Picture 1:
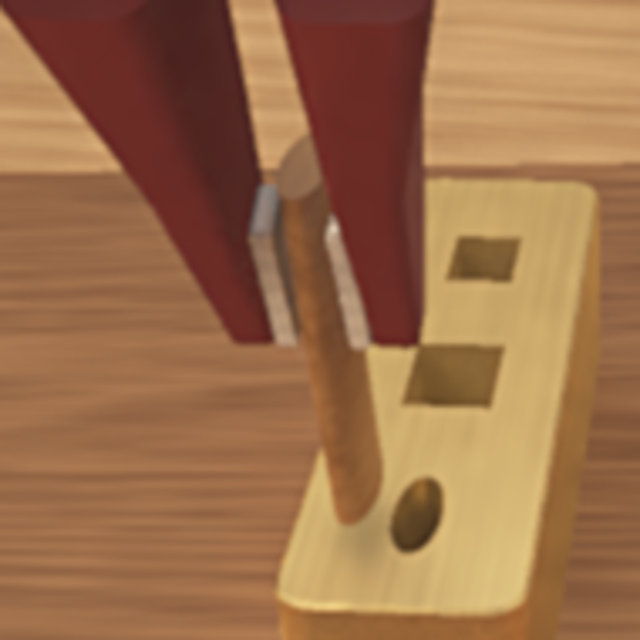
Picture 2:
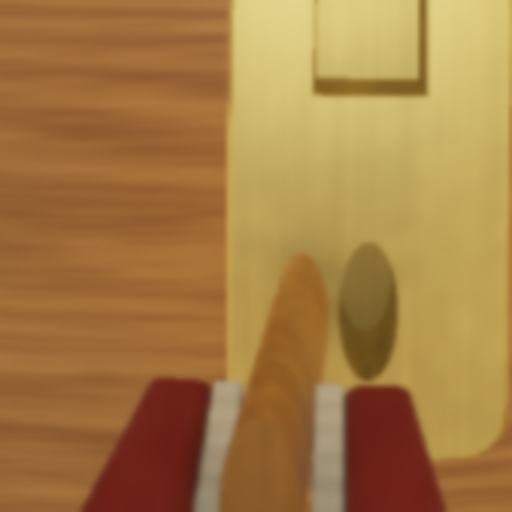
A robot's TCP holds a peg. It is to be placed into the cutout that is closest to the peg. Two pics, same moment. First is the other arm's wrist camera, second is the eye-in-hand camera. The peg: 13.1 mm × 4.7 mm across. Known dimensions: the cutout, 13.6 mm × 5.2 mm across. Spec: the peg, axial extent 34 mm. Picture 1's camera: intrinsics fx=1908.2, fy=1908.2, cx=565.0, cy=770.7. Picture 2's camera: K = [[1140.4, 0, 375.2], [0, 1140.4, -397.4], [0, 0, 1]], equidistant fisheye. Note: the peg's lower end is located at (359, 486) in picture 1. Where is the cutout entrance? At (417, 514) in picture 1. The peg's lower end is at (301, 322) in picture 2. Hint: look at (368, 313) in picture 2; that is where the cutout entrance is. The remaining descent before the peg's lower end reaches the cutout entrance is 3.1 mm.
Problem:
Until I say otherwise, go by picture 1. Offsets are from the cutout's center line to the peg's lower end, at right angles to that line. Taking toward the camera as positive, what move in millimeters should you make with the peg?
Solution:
1.3 mm

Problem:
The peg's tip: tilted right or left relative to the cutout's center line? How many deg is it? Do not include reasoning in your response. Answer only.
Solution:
2° right

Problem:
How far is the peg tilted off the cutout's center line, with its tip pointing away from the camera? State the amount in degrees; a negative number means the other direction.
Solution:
+1

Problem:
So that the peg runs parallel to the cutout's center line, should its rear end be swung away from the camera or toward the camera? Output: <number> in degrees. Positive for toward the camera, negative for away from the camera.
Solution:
-1

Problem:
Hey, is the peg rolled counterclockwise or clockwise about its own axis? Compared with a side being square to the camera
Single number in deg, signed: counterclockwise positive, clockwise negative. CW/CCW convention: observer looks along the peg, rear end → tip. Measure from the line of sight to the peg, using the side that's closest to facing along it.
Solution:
-15
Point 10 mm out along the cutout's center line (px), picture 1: (409, 429)
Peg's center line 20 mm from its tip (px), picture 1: (329, 309)
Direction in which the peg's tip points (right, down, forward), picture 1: [0.06, 0.72, 0.69]
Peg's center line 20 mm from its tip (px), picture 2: (281, 416)
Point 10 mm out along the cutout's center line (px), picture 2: (371, 350)
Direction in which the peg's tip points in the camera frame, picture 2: [0.01, 0.28, 0.96]
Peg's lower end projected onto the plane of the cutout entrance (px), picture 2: (302, 311)
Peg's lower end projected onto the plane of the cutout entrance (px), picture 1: (362, 512)

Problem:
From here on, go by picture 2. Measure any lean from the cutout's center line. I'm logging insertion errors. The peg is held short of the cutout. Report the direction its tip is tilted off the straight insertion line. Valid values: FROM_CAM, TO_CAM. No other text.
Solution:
TO_CAM

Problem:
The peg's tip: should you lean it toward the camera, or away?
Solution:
away
